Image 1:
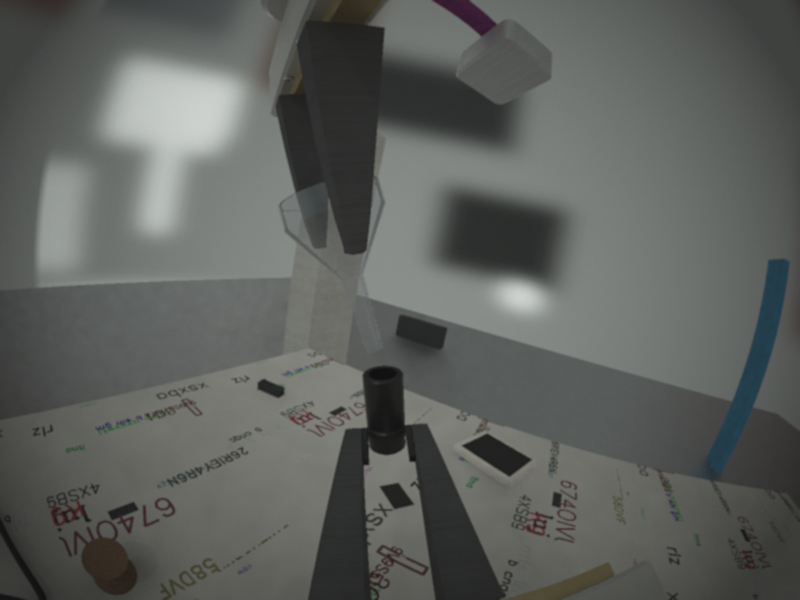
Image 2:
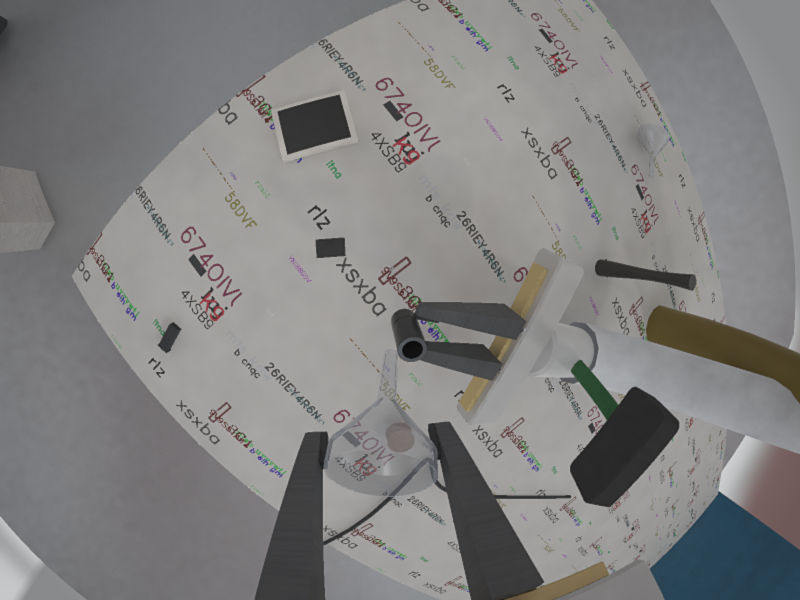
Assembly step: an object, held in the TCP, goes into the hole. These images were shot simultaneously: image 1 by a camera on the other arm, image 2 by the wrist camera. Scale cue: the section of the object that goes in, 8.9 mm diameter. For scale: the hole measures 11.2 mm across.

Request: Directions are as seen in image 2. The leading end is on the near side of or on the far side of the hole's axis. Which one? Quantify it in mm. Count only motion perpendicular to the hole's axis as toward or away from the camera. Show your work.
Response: Image 2: leading end at [390, 354], hole at [412, 349]
Image 1: leading end at [374, 349], hole at [382, 373]
Let g be the gap along the axis, d the offset away from image 2's camera, and s the offset to the right in image 2
s ≈ -11.3 mm
In image 2 it looks -0.9 mm out along the axis: 0.55 g + 0.83 d + 0.05 s = -0.9
In image 1 it looks 10.4 mm out along the axis: 0.9 g - 0.24 d - 0.36 s = 10.4
Solving: g = 5.9 mm, d = -4.3 mm
=> Near side, 4.3 mm
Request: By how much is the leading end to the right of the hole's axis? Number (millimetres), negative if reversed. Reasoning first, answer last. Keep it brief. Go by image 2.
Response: Leading end at [390, 354], hole at [412, 349]
Gap along the axis ≈ 5.8 mm
Pushed straight in, it lands at [389, 348]
Its miss has a component of 21.7 px left
Scale that way ≈ 1.93 px/mm
Offset = 21.7 / 1.93 = 11.2 mm
=> -11.2
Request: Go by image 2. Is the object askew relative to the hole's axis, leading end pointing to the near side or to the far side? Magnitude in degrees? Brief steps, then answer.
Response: Leading end at [390, 354]
50 mm back along its center line: [383, 440]
If it were straight, that would be at [404, 424]
The difference has a component of 13.3 px to the far side
At about 1.75 px/mm, that's 13.3 / 1.75 = 7.6 mm
Its rear end leans asin(7.6 / 50) = 9° that way, so its leading end points to the near side
=> Near side, 9 deg
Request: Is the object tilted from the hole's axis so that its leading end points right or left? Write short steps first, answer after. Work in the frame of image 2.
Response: Leading end at [390, 354]
50 mm back along its center line: [383, 440]
If it were straight, that would be at [404, 424]
The difference has a component of 25.0 px left
At about 2.59 px/mm, that's 25.0 / 2.59 = 9.7 mm
Its rear end leans asin(9.7 / 50) = 11° that way, so its leading end points right
=> Right
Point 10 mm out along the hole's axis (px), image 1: [381, 350]
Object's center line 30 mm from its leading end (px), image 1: [353, 280]
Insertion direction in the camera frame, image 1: [0.04, 0.97, 0.23]
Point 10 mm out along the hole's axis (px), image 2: [415, 360]
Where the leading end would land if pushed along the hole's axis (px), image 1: [375, 362]
